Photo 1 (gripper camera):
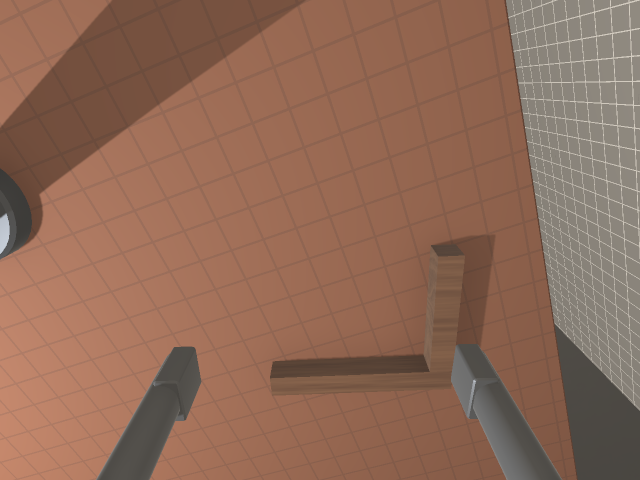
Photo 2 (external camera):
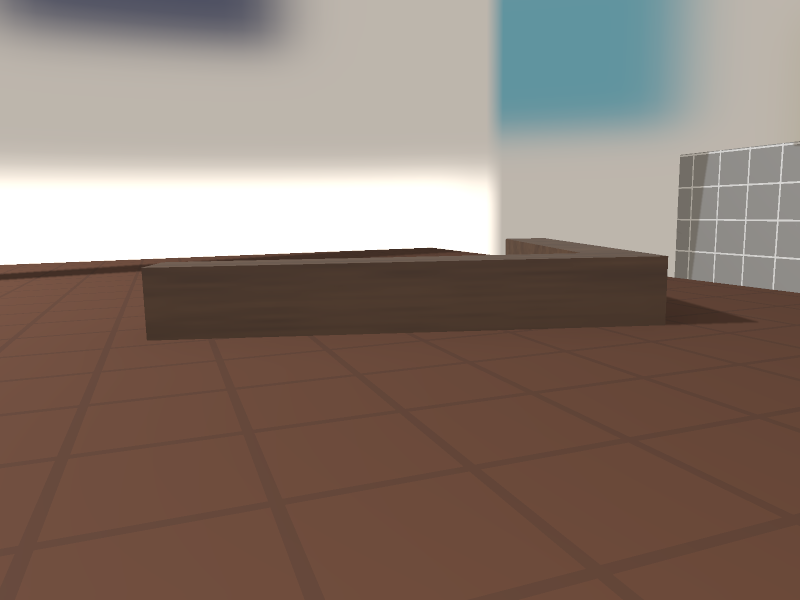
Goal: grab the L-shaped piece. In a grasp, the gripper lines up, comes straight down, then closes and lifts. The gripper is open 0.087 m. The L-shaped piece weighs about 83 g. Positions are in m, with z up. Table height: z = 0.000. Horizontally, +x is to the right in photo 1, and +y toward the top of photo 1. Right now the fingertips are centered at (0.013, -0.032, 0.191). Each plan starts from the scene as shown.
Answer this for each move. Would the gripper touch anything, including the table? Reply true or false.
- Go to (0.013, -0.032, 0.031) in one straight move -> false
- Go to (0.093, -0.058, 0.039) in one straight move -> false
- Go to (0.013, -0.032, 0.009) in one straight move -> false
